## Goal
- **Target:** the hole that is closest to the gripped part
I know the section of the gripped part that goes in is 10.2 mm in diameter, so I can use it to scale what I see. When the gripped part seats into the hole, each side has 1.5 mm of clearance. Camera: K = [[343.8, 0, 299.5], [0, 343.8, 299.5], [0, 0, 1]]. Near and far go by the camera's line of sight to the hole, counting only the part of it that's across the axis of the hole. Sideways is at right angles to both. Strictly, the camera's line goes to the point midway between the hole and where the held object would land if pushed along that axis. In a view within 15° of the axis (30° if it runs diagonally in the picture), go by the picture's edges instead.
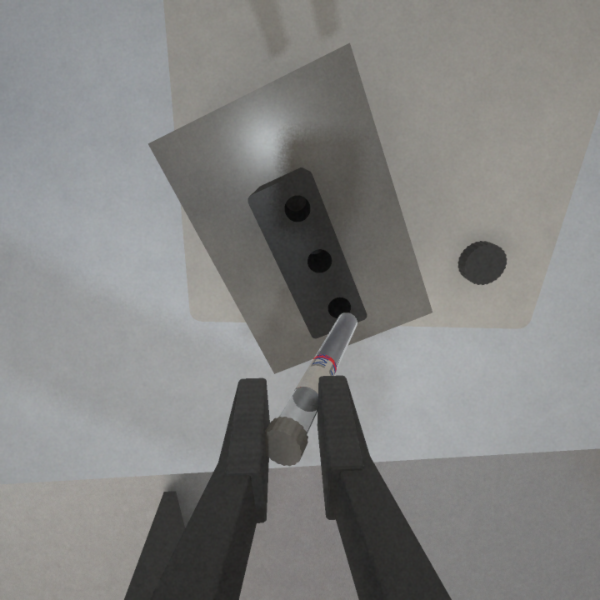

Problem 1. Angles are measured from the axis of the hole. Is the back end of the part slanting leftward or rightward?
It slants leftward.
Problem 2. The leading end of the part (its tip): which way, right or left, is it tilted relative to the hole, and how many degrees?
Right, 20°
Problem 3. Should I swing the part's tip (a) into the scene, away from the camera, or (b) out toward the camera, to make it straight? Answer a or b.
b
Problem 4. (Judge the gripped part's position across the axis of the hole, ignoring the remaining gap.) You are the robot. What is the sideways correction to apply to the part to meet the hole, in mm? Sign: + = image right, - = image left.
-1.8 mm
